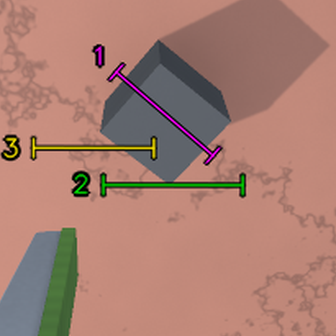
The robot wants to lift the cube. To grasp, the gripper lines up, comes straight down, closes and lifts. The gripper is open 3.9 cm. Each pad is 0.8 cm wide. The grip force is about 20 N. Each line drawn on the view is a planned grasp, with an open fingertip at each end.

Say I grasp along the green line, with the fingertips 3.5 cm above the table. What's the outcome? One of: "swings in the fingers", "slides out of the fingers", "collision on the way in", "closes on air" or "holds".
closes on air
